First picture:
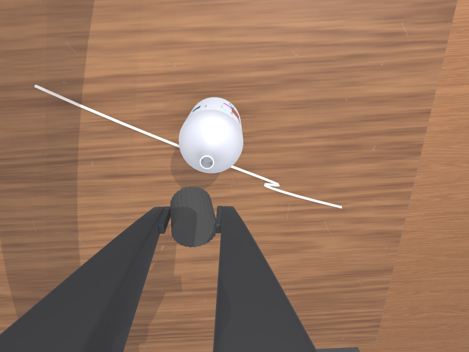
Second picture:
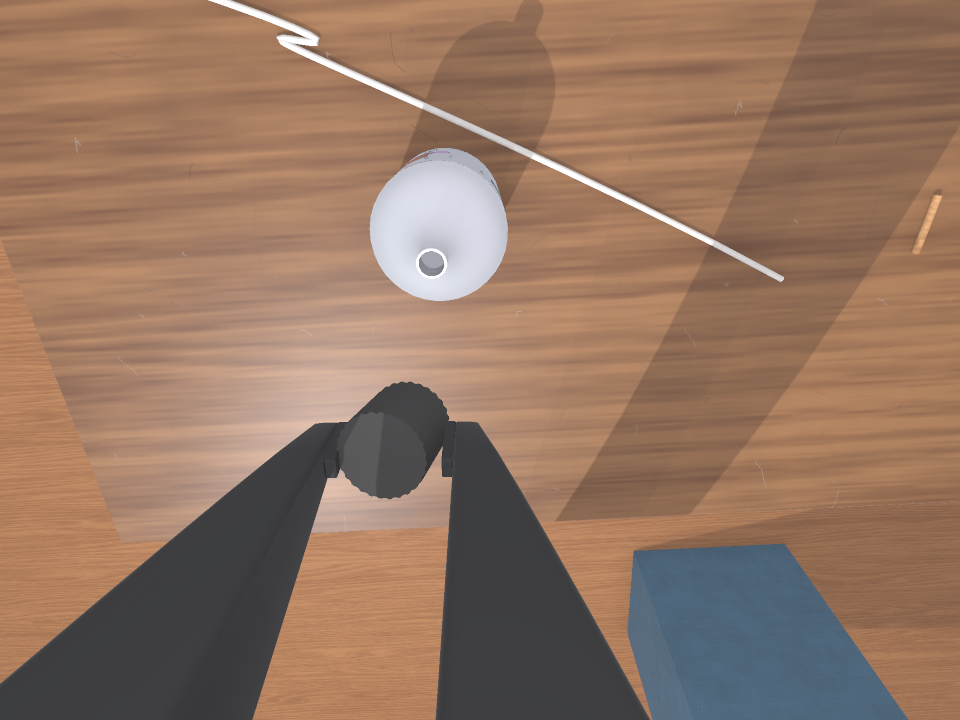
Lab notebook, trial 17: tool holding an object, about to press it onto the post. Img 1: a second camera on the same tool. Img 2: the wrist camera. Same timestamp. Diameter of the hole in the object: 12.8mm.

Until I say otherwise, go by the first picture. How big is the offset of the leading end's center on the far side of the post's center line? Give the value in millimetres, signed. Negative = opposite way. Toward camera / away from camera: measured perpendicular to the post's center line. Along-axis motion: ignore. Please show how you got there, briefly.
The first picture: leading end at [191, 203], post at [206, 162]
The second picture: leading end at [409, 420], post at [431, 263]
Let g be the gap along the axis, d the offset away from the first picture's camera, and s the offset to the right in the first picture
s ≈ -3.5 mm
In the first picture it looks 19.8 mm out along the axis: 0.38 g + 0.93 d + 0.02 s = 19.8
In the second picture it looks 34.9 mm out along the axis: 0.27 g - 0.96 d + 0.02 s = 34.9
Solving: g = 83.8 mm, d = -12.9 mm
Answer: -12.9
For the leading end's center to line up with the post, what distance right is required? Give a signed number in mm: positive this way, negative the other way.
+3.5
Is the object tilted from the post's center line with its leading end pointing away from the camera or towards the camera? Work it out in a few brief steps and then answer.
Leading end at [191, 203]
10 mm back along its center line: [193, 217]
If it were straight, that would be at [188, 215]
The difference has a component of 1.5 px away from the camera
At about 1.99 px/mm, that's 1.5 / 1.99 = 0.8 mm
Its rear end leans asin(0.8 / 10) = 5° that way, so its leading end points towards the camera
Answer: Towards
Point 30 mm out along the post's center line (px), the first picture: [203, 179]
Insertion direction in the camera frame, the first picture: [-0.01, -0.41, 0.91]
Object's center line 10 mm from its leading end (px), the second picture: [394, 438]
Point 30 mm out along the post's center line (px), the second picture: [425, 289]
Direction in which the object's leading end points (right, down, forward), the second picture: [0.19, -0.28, 0.94]
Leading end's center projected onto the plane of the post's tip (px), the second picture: [433, 300]
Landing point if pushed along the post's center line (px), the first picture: [205, 145]
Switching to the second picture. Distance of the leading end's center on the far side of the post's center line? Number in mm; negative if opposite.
+13.1
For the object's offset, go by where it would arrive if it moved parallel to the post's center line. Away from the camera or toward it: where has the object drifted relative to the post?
Away from it
